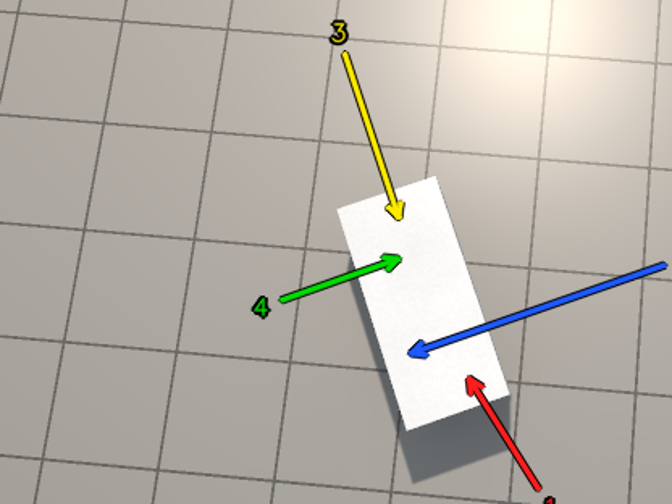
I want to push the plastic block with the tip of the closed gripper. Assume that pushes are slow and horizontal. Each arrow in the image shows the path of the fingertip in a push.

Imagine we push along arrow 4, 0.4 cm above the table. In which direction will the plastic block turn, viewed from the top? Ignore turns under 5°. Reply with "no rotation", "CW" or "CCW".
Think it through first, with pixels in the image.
The push goes from [281, 300] to [398, 259].
In the image, it goes mostly right.
The center of mass is at [426, 304].
The push's line passes above the center of mass.
Pushing right, above the center of mass, turns it clockwise.
Answer: CW
